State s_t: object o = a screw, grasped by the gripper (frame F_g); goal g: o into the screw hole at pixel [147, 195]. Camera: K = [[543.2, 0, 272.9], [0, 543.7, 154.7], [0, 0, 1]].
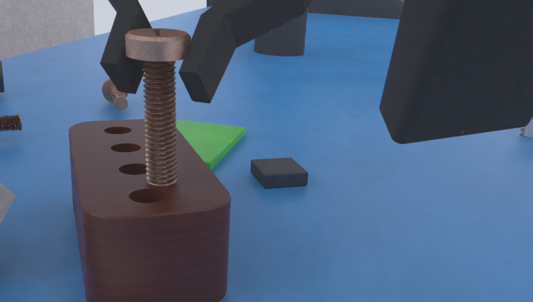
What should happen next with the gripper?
Swing the screw's rear end 3 degrees farther from the camera, pivoting on its tip. Move the screw 3.5 mm left and 8.8 mm closer to the camera. Then slide it straight in.
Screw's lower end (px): (161, 180)
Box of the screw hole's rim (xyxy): [128, 188, 166, 203]
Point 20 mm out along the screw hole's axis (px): (147, 115)
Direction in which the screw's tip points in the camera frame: [-0.05, 0.93, 0.36]
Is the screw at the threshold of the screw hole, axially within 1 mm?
Yes
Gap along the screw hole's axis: 0.3 mm
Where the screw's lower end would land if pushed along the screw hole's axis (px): (161, 182)
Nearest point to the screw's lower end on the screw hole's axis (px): (147, 194)
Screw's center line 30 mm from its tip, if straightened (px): (161, 65)
